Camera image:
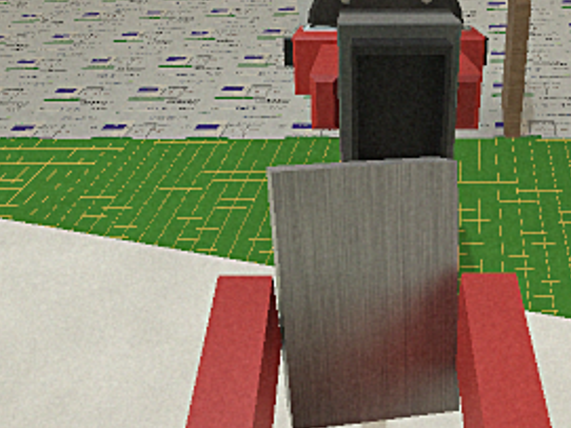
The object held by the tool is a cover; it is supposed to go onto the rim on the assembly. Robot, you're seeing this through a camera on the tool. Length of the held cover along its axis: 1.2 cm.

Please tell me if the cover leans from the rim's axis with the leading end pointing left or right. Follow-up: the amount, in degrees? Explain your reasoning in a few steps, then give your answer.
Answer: Leading end at x=358, y=283
10 mm back along its center line: x=369, y=297
If it were straight, that would be at x=357, y=310
The difference has a component of 11.9 px right
At about 6.17 px/mm, that's 11.9 / 6.17 = 1.9 mm
Its rear end leans asin(1.9 / 10) = 11° that way, so its leading end points left
Answer: 11° left

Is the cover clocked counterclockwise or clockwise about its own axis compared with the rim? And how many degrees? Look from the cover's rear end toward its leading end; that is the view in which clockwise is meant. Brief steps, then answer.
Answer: Across its leading end, its midline runs from x=276, y=290 to x=436, y=276
Matched to the rim, that would run from x=276, y=289 to x=436, y=278
So it's rolled about 1° counterclockwise
Answer: 1° counterclockwise

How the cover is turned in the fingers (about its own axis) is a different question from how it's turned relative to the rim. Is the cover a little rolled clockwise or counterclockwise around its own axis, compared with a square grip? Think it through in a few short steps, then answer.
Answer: Across its leading end, its midline runs from x=276, y=290 to x=436, y=276
Square in the fingers, that would run from x=276, y=287 to x=436, y=279
So it's rolled about 2° counterclockwise
Answer: Counterclockwise

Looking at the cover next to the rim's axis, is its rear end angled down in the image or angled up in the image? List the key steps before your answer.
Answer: Leading end at x=358, y=283
10 mm back along its center line: x=369, y=297
If it were straight, that would be at x=357, y=310
The difference has a component of 11.6 px up in the image
At about 5.5 px/mm, that's 11.6 / 5.5 = 2.1 mm
Its rear end leans asin(2.1 / 10) = 12° that way, so its leading end points down in the image
Answer: Up

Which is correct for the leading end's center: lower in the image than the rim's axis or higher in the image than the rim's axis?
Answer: Lower

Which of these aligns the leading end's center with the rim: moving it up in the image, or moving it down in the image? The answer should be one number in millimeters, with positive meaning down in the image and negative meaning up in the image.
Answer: -11.8
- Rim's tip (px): x=400, y=124
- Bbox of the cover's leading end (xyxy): [266, 156, 438, 403]
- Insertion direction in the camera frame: [-0.01, -0.48, 0.87]
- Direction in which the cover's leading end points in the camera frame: [-0.20, -0.28, 0.94]

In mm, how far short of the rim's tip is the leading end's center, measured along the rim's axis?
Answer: Hard to tell from nearly end-on: probably 60 to 80 mm. A side view would settle it.
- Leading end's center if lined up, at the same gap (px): x=418, y=219
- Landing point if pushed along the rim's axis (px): x=360, y=170
